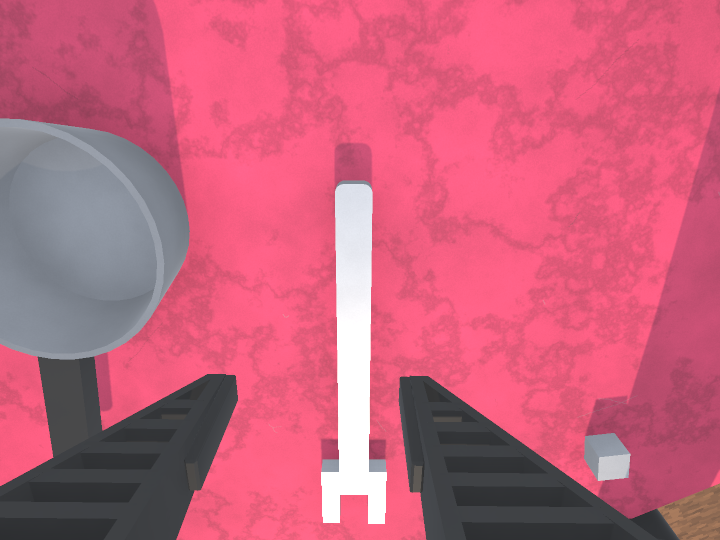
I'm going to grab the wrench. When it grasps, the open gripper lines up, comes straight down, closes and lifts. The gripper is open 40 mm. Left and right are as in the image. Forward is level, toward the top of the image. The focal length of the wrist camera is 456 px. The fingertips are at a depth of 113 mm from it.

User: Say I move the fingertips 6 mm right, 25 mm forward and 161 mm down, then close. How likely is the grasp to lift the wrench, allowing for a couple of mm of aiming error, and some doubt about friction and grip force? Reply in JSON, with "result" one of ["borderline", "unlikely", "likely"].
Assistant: {"result": "unlikely"}

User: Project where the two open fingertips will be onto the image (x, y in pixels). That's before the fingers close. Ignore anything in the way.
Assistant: [317, 179] and [388, 180]

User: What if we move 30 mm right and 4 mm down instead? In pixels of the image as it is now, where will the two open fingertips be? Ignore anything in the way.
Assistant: [359, 379] and [516, 380]

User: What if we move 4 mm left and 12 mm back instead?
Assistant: [225, 426] and [381, 427]
